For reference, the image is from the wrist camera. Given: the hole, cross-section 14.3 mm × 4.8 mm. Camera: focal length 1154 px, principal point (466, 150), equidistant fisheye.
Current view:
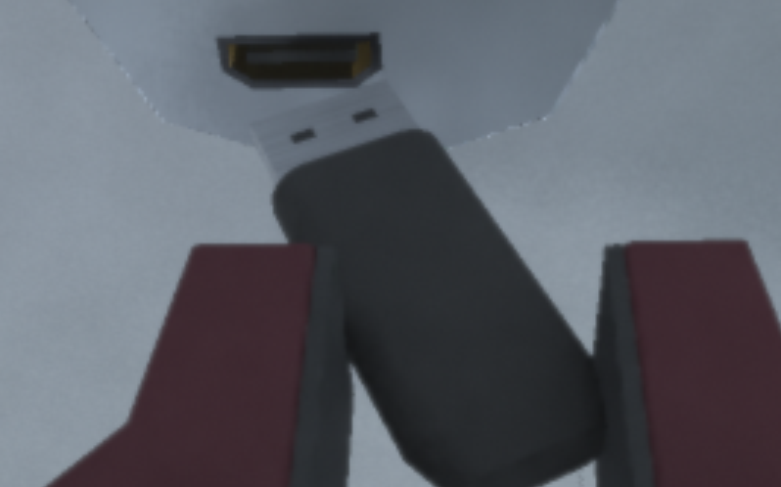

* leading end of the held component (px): (319, 116)
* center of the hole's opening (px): (300, 61)
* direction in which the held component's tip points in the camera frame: [-0.44, -0.61, 0.66]
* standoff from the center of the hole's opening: 6.4 mm
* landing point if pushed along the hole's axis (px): (325, 74)
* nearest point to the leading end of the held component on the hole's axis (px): (293, 104)
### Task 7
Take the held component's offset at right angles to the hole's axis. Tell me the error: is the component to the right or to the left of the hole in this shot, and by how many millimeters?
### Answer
To the right, 2.7 millimeters
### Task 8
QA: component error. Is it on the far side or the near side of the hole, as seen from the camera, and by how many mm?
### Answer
Far side, 1.2 mm
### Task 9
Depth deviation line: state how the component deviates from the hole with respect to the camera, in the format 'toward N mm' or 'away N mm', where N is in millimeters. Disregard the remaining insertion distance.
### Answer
away 1.2 mm
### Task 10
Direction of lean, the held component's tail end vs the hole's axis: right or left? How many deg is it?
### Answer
right, 25°
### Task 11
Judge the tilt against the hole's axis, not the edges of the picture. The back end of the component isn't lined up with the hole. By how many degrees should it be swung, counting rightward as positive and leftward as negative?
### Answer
-25°
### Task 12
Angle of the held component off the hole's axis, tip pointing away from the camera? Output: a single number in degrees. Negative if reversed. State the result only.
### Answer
6
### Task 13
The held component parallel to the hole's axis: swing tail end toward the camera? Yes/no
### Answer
no
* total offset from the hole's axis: 2.9 mm
